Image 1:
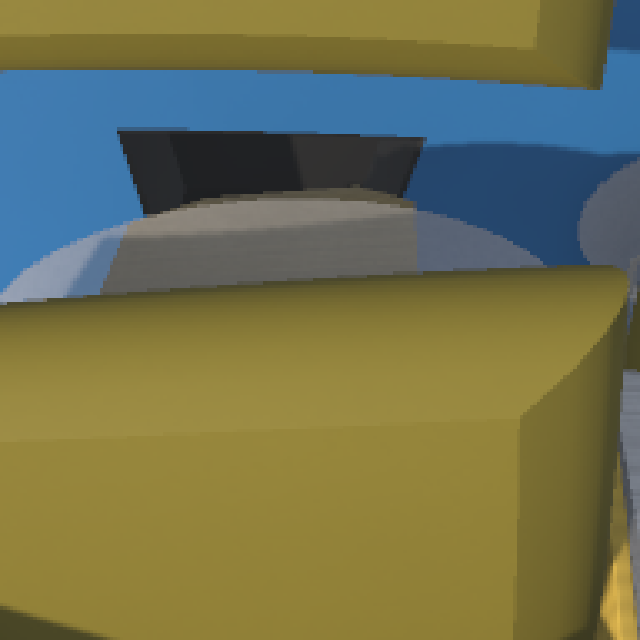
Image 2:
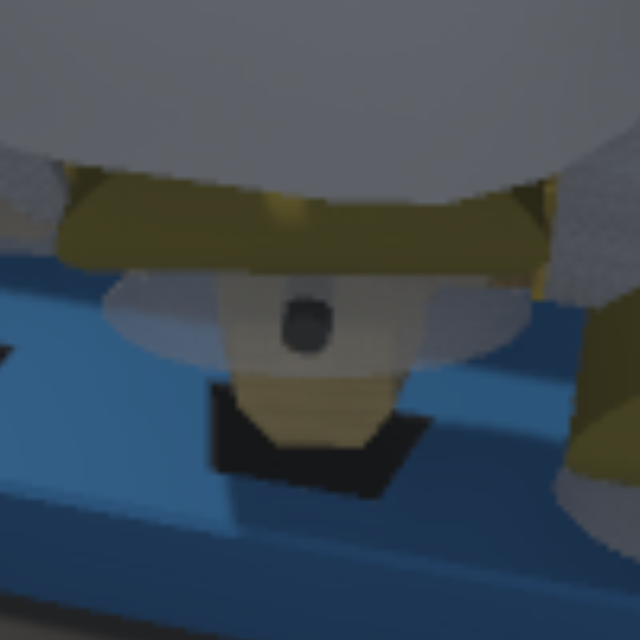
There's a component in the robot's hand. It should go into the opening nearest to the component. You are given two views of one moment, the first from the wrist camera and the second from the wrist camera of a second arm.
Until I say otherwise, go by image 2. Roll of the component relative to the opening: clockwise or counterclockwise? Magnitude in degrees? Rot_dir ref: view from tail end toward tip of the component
9° counterclockwise
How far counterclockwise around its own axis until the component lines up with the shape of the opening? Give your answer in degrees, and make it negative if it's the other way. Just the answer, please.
-9
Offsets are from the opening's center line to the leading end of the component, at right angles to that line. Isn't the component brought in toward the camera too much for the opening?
Yes
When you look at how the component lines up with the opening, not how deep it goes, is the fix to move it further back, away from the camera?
Yes
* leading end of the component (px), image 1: (286, 225)
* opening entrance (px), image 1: (269, 206)
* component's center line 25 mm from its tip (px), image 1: (263, 359)
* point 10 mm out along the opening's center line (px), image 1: (266, 250)
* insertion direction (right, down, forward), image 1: [0.05, -0.62, 0.78]
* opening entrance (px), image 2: (307, 440)
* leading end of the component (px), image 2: (321, 425)
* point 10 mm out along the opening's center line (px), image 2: (309, 388)
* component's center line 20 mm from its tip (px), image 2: (316, 313)
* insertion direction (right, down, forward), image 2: [0.00, 0.71, 0.70]
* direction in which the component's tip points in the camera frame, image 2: [0.07, 0.72, 0.69]
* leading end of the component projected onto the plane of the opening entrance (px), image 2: (320, 444)
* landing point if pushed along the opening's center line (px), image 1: (286, 209)
